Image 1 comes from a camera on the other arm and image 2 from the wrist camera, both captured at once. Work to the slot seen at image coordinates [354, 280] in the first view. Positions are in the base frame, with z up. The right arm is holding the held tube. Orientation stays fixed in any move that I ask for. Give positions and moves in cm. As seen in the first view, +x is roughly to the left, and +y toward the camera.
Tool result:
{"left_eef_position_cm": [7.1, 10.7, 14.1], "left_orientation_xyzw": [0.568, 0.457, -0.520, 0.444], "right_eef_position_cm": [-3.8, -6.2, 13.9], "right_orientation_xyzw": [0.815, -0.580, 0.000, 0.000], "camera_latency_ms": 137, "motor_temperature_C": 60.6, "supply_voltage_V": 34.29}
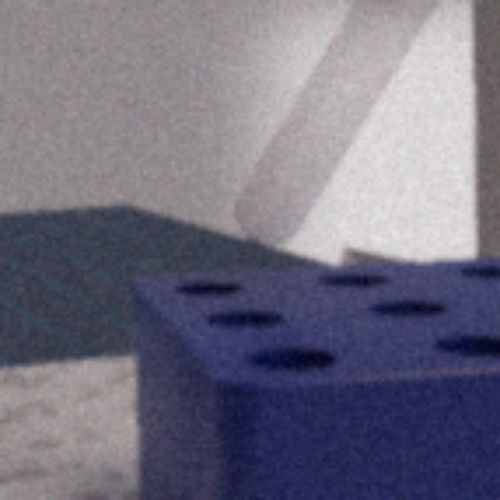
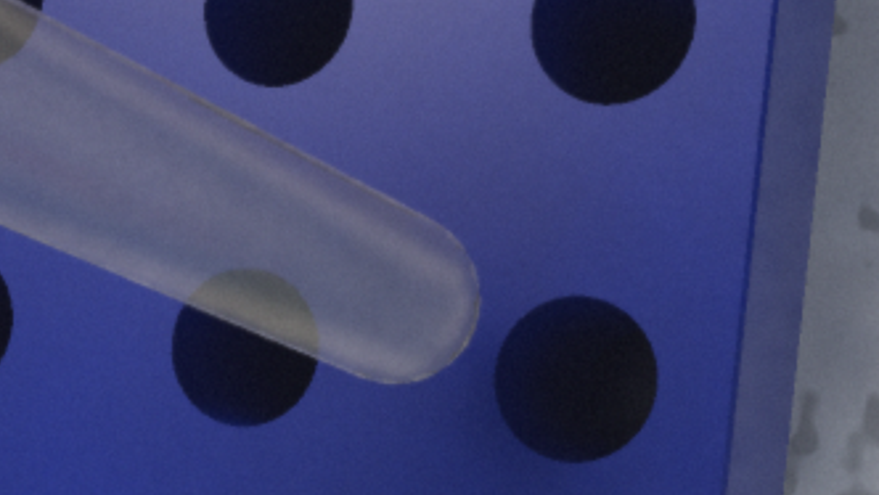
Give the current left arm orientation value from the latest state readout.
[0.568, 0.457, -0.520, 0.444]
